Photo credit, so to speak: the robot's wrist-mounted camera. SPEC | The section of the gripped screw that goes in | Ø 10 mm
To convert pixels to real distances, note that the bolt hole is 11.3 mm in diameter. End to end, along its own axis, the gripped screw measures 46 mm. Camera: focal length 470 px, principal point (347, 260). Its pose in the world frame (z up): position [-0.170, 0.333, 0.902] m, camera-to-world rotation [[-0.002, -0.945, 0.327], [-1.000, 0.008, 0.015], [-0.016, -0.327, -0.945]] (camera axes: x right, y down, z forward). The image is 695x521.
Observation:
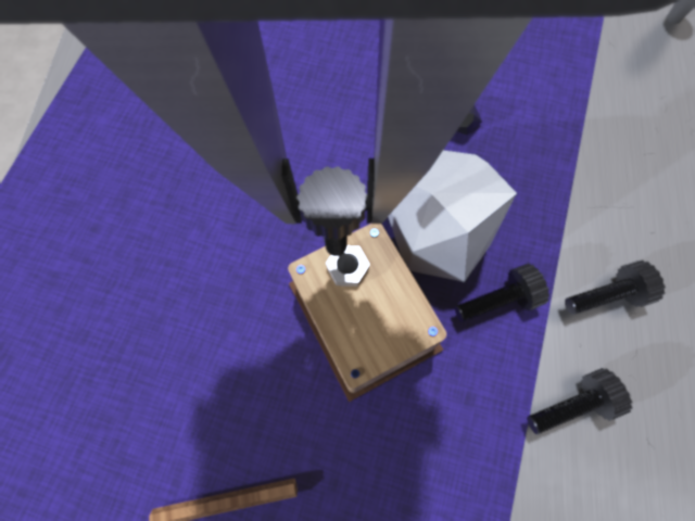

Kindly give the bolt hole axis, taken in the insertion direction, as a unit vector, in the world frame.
[0.00, 0.00, -1.00]

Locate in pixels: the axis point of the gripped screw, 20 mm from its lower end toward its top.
(334, 227)

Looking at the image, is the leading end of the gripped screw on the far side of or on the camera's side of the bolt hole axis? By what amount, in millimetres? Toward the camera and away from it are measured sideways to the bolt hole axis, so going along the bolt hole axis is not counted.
0.5 mm to the far side

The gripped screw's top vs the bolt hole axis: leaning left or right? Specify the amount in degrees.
1 degree right

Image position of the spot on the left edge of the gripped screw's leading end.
(325, 247)

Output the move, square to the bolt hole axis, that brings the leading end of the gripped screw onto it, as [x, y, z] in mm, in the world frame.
[-0.1, -4.6, 0.0]

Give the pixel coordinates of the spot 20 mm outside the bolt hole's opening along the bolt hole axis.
(347, 249)

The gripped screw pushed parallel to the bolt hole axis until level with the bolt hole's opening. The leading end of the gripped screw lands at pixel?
(338, 263)

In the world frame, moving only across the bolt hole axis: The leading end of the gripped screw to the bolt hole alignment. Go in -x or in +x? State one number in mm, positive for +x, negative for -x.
-0.1

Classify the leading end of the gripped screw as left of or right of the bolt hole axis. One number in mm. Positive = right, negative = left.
-4.6

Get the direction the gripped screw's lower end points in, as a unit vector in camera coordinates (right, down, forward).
[0.01, 0.34, 0.94]

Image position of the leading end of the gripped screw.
(336, 246)

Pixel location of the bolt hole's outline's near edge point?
(348, 274)

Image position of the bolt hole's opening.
(347, 263)
